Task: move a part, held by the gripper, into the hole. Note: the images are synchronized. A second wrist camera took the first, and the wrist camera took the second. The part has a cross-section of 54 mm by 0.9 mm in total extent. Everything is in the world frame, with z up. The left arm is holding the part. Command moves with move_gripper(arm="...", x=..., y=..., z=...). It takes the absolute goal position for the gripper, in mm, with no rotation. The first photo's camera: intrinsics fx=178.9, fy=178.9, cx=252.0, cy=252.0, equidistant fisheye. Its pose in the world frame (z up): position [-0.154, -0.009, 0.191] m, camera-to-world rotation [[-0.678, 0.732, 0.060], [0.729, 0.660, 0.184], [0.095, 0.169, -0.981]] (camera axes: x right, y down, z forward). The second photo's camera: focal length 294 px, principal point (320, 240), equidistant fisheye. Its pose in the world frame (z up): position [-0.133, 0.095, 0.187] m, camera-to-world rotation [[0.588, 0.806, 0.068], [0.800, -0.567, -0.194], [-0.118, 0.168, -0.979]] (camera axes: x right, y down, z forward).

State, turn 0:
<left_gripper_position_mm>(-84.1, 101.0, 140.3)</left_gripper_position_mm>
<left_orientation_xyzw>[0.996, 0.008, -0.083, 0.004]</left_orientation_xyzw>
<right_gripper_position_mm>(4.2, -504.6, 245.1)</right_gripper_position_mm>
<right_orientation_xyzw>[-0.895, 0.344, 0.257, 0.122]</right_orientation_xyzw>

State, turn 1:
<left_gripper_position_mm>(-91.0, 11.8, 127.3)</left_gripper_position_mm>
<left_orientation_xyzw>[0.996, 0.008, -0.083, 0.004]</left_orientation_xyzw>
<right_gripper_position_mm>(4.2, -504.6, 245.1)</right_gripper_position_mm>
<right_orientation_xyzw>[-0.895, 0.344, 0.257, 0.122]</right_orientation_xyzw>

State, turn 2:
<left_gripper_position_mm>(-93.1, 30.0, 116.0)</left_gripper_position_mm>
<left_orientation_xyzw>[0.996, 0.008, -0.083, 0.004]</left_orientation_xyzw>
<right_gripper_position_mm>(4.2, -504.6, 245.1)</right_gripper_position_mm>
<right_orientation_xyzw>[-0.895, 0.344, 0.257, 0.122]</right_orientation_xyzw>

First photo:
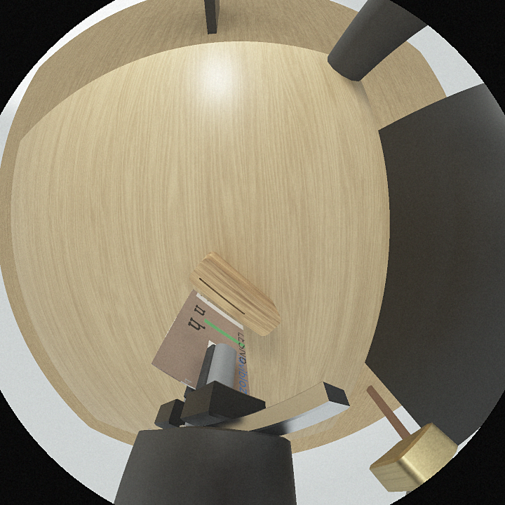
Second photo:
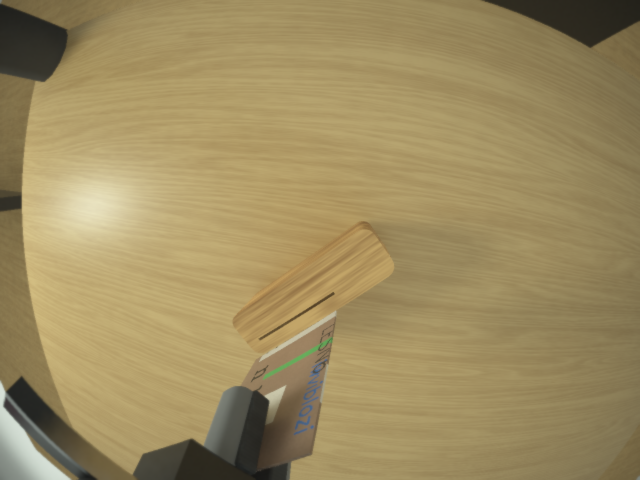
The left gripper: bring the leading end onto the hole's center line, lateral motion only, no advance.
move_gripper(arm="left", x=-97.6, y=29.6, z=116.0)
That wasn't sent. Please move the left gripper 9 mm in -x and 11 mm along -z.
move_gripper(arm="left", x=-102.1, y=30.0, z=105.0)
